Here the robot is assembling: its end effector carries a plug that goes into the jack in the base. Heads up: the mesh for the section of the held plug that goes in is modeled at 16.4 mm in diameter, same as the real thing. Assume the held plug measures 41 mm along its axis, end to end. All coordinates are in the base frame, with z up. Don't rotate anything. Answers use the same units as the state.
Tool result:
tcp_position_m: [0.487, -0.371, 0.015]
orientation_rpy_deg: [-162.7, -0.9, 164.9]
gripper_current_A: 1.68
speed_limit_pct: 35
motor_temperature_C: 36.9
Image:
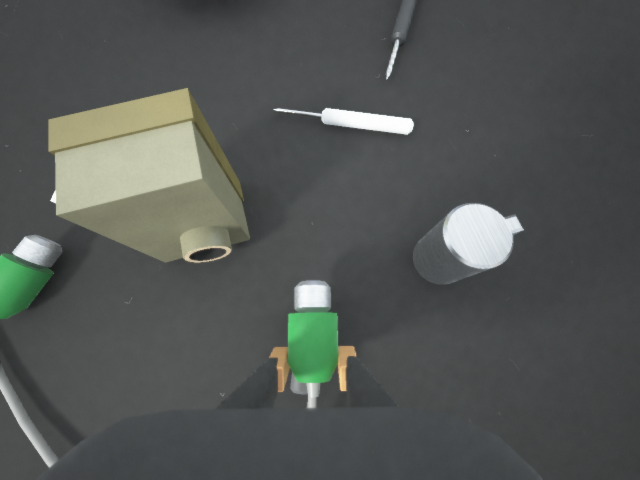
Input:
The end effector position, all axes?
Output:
[0.487, -0.371, 0.015]
